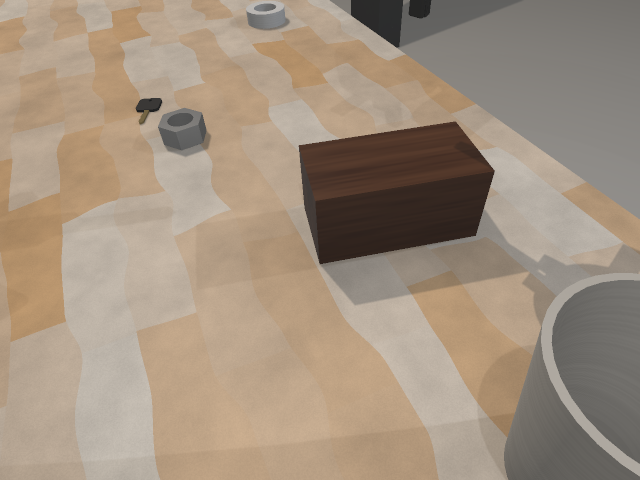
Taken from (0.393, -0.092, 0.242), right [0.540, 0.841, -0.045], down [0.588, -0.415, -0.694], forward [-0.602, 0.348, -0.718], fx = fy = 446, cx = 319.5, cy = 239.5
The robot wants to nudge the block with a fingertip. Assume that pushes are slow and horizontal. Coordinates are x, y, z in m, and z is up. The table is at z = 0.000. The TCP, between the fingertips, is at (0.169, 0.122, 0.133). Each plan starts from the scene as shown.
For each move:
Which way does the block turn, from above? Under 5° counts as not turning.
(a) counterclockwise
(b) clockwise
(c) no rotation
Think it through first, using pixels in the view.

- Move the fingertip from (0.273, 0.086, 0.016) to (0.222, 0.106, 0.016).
Center of mass: (388, 191)
Path: (463, 259) to (432, 206)
Looking along the push, its line passes 0.032 m right of the center of mass.
Pushing on the right turns it counterclockwise.
Answer: a

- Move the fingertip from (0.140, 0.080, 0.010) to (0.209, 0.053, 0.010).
Center of mass: (388, 191)
Path: (341, 170) to (365, 230)
Looking along the push, its line passes 0.022 m right of the center of mass.
Pushing on the right turns it counterclockwise.
Answer: a

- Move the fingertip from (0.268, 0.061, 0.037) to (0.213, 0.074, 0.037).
Center of mass: (388, 191)
Path: (433, 248) to (393, 193)
Looking along the push, its line passes 0.002 m left of the center of mass.
That leaves almost no lever to turn it.
Answer: c
